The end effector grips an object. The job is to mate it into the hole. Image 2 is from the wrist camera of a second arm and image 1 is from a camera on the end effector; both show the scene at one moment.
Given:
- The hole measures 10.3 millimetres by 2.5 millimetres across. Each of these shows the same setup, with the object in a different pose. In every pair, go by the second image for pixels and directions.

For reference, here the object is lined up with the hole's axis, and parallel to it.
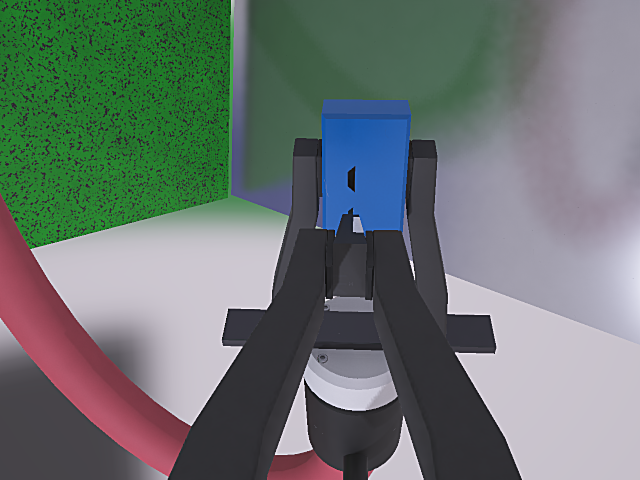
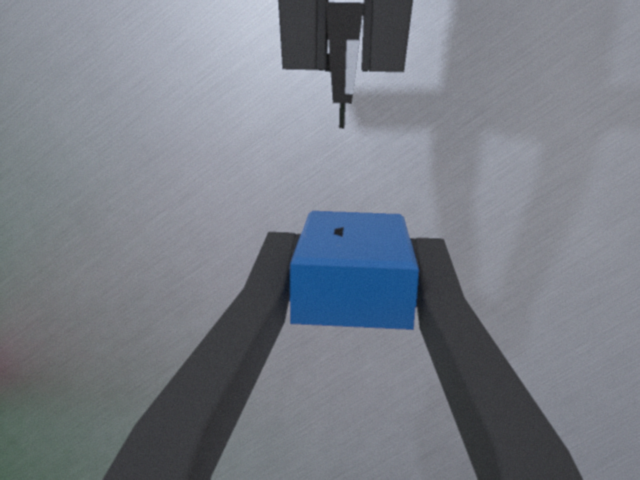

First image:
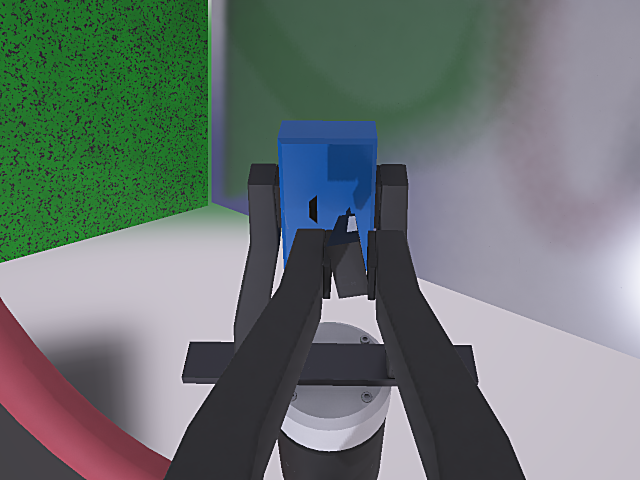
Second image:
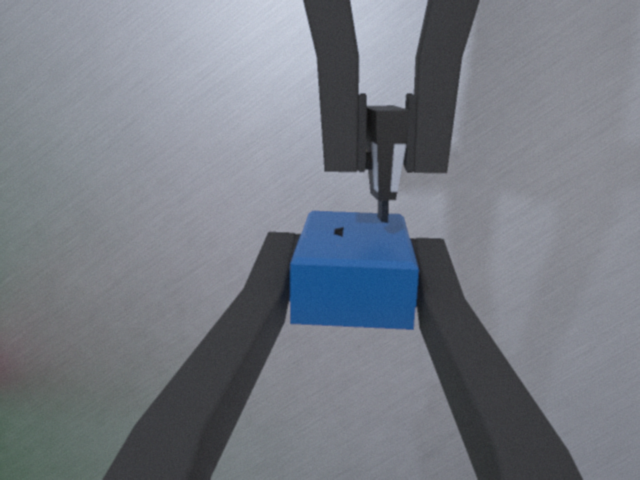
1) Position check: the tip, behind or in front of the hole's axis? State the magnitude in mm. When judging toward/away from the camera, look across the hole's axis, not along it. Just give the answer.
0.5 mm in front

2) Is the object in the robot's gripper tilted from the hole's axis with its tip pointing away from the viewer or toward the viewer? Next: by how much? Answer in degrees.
0.0 deg

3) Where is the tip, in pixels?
(382,219)
